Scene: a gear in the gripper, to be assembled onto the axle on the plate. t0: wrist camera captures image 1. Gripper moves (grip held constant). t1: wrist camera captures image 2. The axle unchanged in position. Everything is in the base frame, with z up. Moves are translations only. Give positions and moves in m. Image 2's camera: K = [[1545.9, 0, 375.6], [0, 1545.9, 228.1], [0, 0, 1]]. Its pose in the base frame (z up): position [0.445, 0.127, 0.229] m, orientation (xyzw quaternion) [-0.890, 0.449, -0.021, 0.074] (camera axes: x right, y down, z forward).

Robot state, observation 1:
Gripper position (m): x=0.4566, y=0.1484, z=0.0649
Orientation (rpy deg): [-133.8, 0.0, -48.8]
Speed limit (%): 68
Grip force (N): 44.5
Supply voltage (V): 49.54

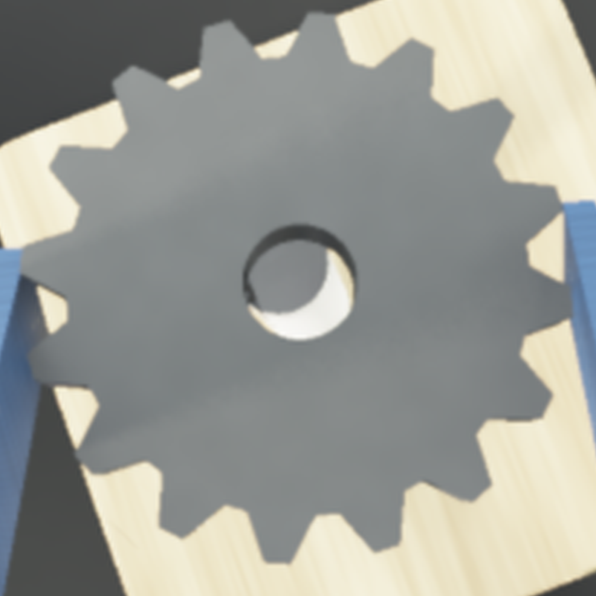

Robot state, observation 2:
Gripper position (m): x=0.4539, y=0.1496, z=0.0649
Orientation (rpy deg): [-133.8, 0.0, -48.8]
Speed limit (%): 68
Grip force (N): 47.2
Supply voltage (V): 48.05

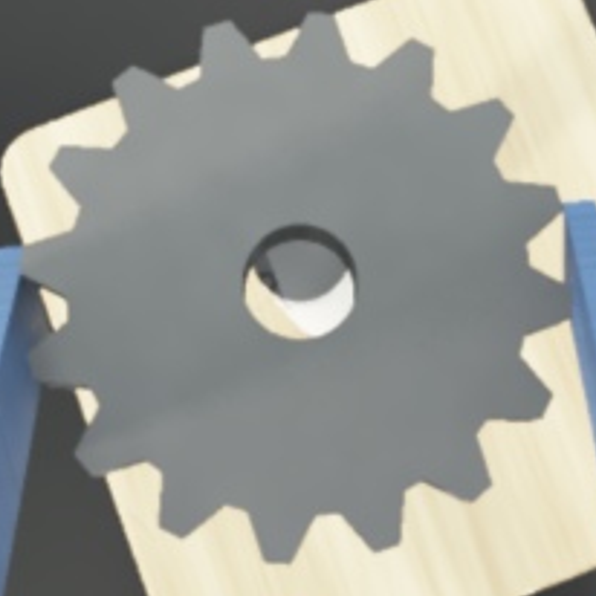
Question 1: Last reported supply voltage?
48.05 V
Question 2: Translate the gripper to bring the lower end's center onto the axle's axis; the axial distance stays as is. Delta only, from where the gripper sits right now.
x=0.0041, y=0.0035, z=0.0000
